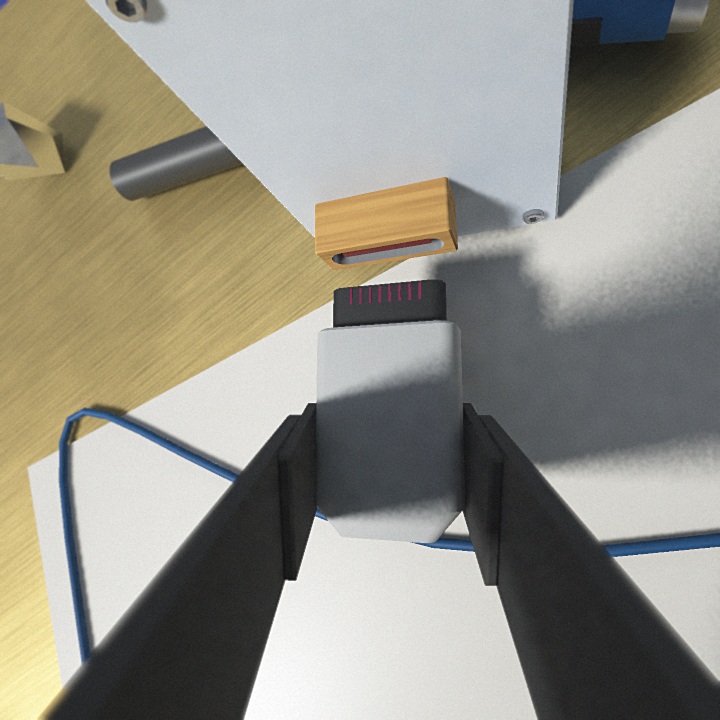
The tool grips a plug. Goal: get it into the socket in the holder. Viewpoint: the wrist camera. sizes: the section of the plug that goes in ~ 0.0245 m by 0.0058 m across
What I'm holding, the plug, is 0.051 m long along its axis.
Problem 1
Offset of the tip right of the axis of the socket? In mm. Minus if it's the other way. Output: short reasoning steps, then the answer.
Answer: Tip at (388, 287), socket at (386, 252)
Gap along the axis ≈ 8.1 mm
Pushed straight in, it lands at (387, 252)
Its miss has a component of 0.9 px right
Scale that way ≈ 4.62 px/mm
Offset = 0.9 / 4.62 = 0.2 mm
Answer: 0.2
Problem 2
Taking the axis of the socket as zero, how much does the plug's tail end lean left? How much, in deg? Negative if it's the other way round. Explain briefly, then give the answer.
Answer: Tip at (388, 287)
50 mm back along its center line: (389, 530)
If it were straight, that would be at (394, 533)
The difference has a component of 5.8 px left
At about 5.13 px/mm, that's 5.8 / 5.13 = 1.1 mm
Its tail end leans asin(1.1 / 50) = 1° that way, so its tip points right
Answer: 1
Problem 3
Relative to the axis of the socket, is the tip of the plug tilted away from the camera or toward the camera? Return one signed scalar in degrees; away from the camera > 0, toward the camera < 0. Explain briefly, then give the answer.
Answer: If it were straight, the plug would be seen about 69° from end-on
It's seen about 73° from end-on
Its tail end leans 73 - 69 = 4° away from the camera, so its tip points toward the camera
Answer: -4
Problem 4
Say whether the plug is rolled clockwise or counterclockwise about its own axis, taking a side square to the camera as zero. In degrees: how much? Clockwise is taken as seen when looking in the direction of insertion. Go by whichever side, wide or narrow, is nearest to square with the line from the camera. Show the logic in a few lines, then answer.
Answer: Across its tip, its midline runs from (335, 292) to (445, 282)
Square to the camera, that would run from (331, 288) to (445, 286)
So it's rolled about 14° counterclockwise
Answer: 14° counterclockwise
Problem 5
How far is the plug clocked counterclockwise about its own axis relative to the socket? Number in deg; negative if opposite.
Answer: -2
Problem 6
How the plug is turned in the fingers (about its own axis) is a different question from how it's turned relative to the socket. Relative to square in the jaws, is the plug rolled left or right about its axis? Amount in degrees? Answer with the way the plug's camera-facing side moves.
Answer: 14° left
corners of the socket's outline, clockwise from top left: (328, 255), (440, 236), (445, 248), (338, 266)
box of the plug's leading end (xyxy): [330, 277, 446, 295]
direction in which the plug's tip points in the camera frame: [0.01, -0.99, 0.15]
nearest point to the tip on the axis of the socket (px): (387, 287)
